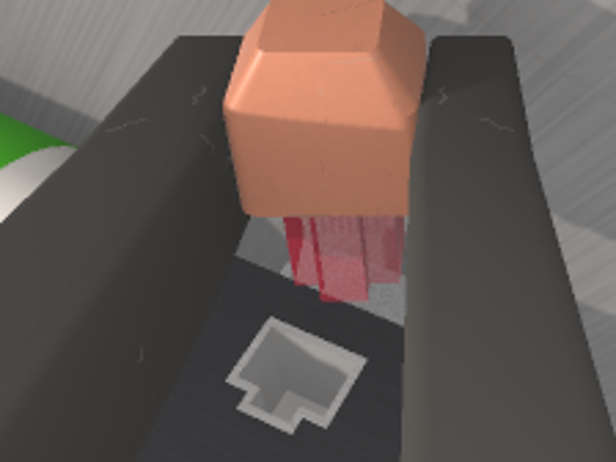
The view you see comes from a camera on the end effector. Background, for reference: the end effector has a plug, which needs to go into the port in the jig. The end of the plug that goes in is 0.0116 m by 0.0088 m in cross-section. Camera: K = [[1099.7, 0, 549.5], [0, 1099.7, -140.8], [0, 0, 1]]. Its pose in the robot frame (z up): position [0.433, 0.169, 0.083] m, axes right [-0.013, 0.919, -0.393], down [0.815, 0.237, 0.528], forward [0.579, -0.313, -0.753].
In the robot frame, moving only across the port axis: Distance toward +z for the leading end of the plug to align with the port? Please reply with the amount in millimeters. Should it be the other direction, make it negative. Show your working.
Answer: Move to the right ≈ -8.3 mm, along [0.00, 0.75, -0.67]
Move further from the camera ≈ 1.0 mm, along [0.00, -0.67, -0.75]
z: -8.3 × -0.67 + 1.0 × -0.75 = 4.8 mm
=> +4.8

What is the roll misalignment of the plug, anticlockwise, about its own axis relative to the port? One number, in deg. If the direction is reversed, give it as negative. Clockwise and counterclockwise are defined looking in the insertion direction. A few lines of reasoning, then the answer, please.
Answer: Across its tip, its midline runs from [299, 260] to [402, 259]
Matched to the port, that would run from [307, 242] to [396, 277]
So it's rolled about 24° anticlockwise
=> +24

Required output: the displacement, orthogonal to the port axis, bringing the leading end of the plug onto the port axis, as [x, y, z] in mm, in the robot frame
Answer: [0.0, -6.8, 4.8]

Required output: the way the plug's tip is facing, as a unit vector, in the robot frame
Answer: [1.00, 0.01, 0.05]

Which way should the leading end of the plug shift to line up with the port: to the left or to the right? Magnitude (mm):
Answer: Left, 8.3 mm

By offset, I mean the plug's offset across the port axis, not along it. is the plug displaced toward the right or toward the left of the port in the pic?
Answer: toward the right

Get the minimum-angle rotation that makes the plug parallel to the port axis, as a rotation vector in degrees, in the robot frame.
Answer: [0, 3, -1]

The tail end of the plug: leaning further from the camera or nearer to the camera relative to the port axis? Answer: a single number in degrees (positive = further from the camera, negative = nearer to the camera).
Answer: +2

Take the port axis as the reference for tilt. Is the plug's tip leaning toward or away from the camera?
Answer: It's leaning toward the camera.

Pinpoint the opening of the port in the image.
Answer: [297, 370]

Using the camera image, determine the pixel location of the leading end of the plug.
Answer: [351, 260]

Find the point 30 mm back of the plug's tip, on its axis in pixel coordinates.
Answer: [327, 63]

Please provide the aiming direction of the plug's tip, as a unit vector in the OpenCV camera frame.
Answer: [-0.02, 0.84, 0.54]

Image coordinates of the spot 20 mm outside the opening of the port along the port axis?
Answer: [275, 272]

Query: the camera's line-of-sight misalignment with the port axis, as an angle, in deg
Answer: 31 deg

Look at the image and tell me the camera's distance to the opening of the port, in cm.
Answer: 15.1 cm

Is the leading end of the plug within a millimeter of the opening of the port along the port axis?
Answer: No

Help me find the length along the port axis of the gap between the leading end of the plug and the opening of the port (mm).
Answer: 19.8 mm

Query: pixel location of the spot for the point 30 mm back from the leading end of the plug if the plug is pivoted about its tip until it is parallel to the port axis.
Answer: [323, 73]

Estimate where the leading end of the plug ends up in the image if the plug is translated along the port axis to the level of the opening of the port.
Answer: [365, 357]
